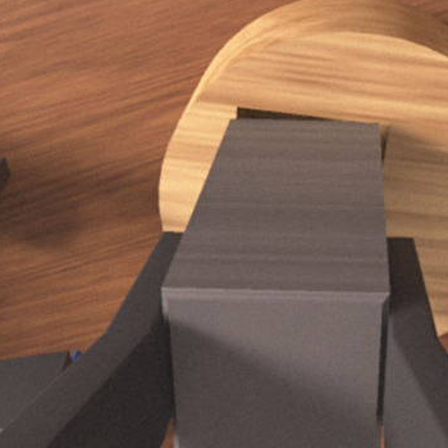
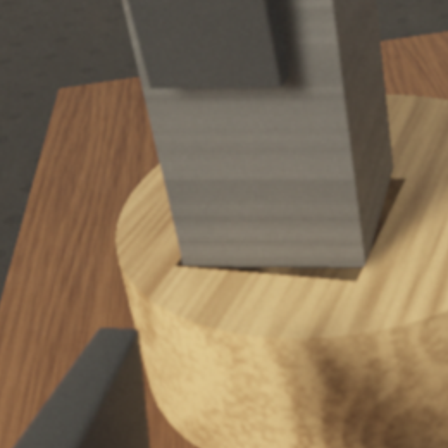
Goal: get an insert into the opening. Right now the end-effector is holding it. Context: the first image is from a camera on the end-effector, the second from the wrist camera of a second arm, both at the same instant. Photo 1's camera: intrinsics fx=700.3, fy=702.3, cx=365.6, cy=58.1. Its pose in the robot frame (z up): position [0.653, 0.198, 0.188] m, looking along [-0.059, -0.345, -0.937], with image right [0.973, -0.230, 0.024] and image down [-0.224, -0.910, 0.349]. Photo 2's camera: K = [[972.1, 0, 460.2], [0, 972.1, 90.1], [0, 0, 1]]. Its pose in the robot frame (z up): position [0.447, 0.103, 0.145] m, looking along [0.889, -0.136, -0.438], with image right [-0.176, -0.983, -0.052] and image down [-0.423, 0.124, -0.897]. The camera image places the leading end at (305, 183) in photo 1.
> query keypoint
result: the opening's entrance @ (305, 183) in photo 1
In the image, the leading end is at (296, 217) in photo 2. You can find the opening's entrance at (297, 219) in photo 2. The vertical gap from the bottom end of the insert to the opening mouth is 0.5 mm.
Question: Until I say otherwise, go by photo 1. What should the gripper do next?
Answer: Twist the insert 6° clockwise, as seen from its rear end. Then slide it straight in.
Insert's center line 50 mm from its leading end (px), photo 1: (285, 323)
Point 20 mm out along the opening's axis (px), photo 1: (299, 229)
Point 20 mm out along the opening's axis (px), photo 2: (284, 135)
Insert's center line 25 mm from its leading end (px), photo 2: (279, 112)
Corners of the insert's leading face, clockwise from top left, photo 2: (241, 175), (388, 175), (360, 268), (192, 266)
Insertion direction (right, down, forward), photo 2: [0.05, 0.90, 0.44]
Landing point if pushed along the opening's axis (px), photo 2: (296, 219)
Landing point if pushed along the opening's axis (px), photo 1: (305, 182)

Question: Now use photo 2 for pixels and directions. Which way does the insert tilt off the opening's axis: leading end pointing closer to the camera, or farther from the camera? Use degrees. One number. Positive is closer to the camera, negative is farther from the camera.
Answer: -1
